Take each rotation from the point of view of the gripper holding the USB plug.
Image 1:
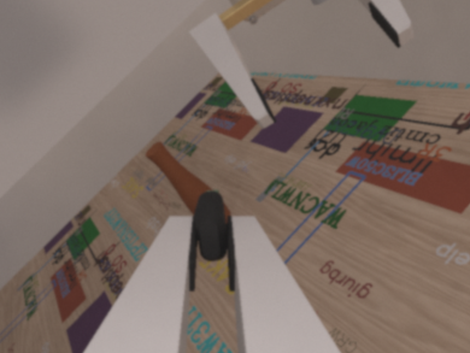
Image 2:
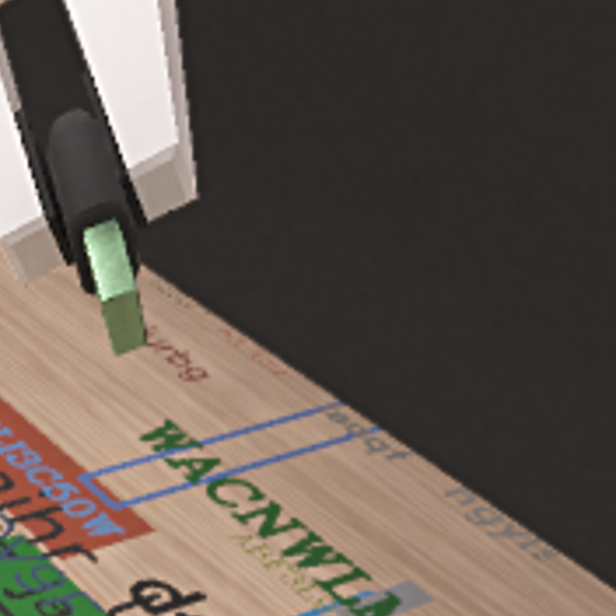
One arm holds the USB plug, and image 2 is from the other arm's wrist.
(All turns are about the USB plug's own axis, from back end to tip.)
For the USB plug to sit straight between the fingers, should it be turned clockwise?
yes
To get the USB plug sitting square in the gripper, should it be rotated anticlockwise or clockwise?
clockwise
